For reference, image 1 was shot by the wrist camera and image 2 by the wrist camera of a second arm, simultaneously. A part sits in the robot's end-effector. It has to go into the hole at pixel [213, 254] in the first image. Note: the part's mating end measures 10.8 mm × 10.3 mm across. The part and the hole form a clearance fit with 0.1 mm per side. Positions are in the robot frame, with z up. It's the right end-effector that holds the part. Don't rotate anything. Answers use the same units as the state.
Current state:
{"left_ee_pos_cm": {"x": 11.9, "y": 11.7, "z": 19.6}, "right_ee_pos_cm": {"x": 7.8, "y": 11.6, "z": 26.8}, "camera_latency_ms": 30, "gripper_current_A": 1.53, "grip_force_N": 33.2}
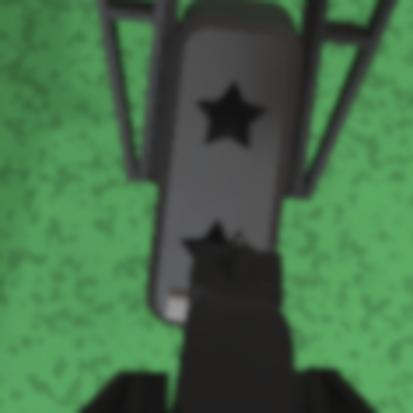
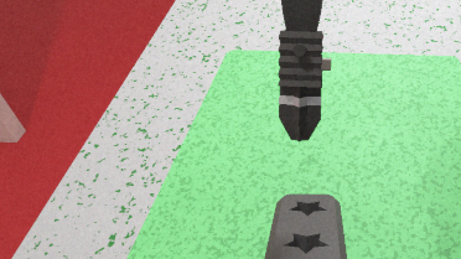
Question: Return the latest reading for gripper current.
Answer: 1.53 A
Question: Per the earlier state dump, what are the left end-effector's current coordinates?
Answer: {"x": 11.9, "y": 11.7, "z": 19.6}
